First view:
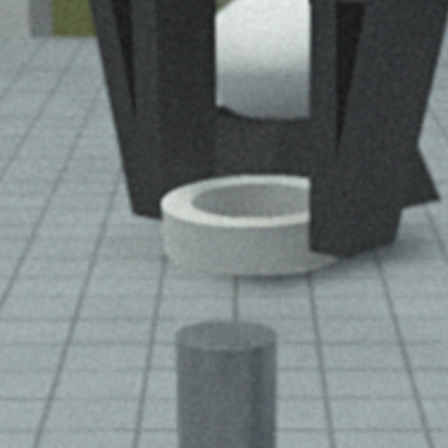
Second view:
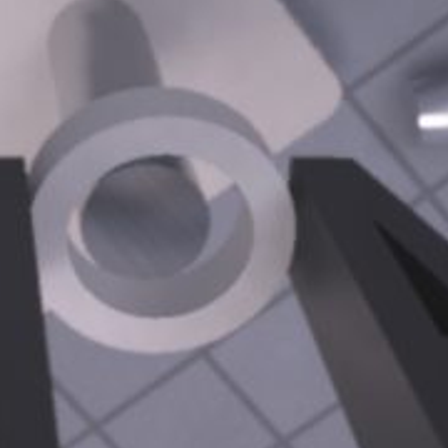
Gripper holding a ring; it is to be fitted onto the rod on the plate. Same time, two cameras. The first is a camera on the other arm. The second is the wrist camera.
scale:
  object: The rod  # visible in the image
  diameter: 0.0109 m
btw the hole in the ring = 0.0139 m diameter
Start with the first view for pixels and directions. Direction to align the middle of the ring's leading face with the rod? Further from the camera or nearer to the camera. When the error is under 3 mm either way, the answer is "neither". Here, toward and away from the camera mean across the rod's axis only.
nearer
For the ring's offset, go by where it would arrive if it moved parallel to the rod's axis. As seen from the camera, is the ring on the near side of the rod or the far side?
far
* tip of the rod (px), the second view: [145, 224]
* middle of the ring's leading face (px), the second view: [151, 201]
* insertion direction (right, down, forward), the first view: [-0.01, 0.93, 0.37]
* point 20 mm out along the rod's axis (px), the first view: [224, 146]
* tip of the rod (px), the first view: [226, 335]
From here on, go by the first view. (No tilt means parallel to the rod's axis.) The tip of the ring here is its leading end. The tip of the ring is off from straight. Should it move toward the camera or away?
toward
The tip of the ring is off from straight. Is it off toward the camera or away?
away
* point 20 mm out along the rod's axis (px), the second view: [180, 360]
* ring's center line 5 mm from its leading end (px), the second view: [160, 236]
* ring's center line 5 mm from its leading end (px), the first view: [256, 202]
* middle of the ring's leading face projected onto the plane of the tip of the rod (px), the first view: [257, 320]
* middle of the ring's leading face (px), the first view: [257, 247]
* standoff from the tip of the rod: 8 mm
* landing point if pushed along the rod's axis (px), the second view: [138, 155]
